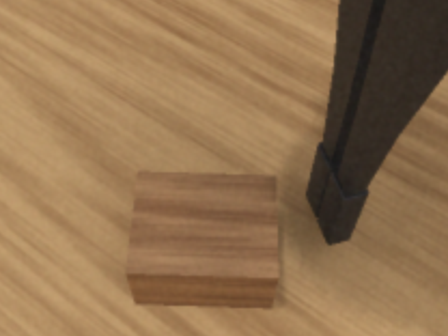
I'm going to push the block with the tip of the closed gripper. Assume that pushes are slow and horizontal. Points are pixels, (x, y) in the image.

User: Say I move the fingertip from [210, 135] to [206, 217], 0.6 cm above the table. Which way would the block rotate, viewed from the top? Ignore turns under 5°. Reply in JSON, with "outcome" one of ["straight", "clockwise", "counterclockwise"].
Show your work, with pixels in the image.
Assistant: In the image, it goes mostly down.
The center of mass is at [205, 240]. Projected to the push's height, it's at [205, 248].
The push's line passes through the center of mass.
Pushing down, through the center of mass, slides it with almost no turn.
Answer: {"outcome": "straight"}
